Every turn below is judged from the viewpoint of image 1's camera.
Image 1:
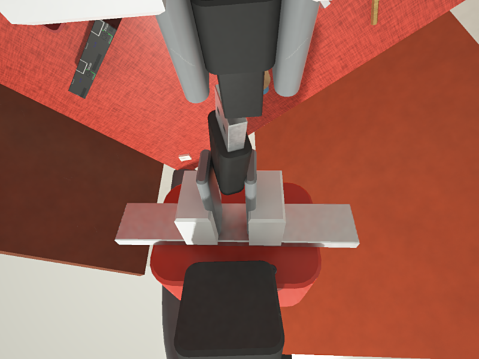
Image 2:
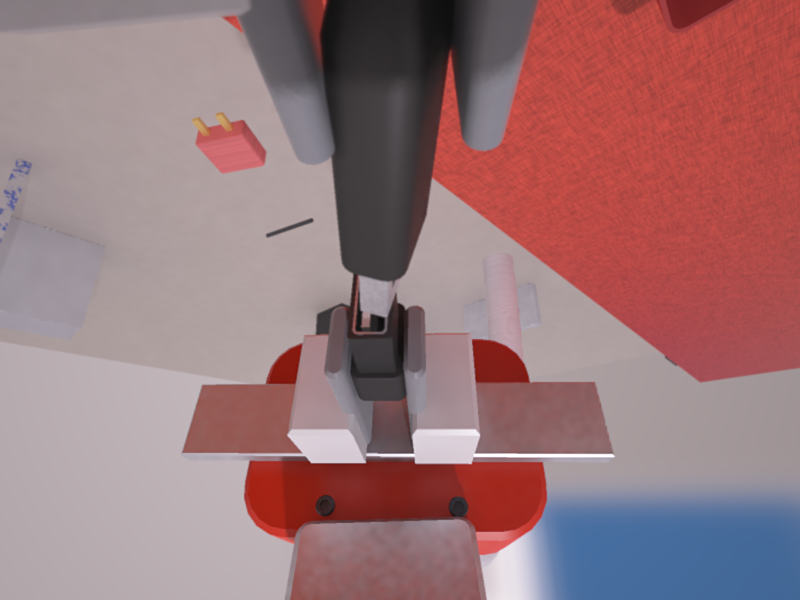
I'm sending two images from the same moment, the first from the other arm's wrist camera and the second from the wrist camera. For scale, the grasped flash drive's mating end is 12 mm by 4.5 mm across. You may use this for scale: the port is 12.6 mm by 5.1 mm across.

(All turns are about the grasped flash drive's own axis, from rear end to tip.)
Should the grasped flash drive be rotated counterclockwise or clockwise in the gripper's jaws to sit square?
clockwise

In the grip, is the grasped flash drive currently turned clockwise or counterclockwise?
counterclockwise
